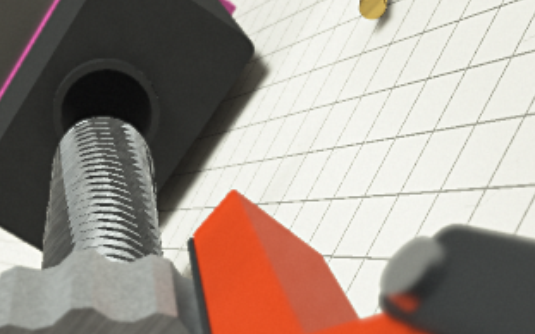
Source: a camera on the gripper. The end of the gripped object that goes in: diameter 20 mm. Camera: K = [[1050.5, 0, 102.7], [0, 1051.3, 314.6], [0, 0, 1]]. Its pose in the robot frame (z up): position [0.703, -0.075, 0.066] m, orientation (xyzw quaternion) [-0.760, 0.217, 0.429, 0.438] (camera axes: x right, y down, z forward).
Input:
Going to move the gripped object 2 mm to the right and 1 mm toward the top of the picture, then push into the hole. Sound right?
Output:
Yes. It's already straight, so go ahead.
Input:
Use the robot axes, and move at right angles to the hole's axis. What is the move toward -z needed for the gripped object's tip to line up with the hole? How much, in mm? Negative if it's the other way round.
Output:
1
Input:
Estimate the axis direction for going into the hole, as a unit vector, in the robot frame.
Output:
[-0.13, 0.99, 0.00]
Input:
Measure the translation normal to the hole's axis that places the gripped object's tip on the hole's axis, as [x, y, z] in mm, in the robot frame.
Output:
[1.5, 0.2, -1.0]
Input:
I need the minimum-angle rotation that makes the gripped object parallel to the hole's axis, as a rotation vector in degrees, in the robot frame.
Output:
[0, 0, 2]
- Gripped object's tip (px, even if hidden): (102, 162)
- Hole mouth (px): (106, 115)
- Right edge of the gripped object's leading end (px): (147, 162)
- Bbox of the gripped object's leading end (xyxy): [58, 119, 147, 205]
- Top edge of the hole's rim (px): (106, 69)
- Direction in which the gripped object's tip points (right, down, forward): [0.00, -0.46, 0.89]
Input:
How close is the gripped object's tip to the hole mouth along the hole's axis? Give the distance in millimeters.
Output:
Hard to tell when looking along the axis: probably 20 to 45 mm. A look from the side would settle it.
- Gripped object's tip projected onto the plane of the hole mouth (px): (99, 118)
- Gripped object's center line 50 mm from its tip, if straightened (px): (110, 256)
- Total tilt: 2 degrees
